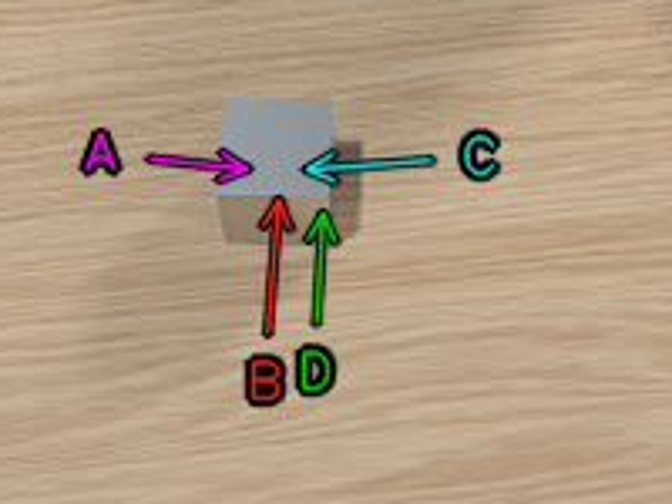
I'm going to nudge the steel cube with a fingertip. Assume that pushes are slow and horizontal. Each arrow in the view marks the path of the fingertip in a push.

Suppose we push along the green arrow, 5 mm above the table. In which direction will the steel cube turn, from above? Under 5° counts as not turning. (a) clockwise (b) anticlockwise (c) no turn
b
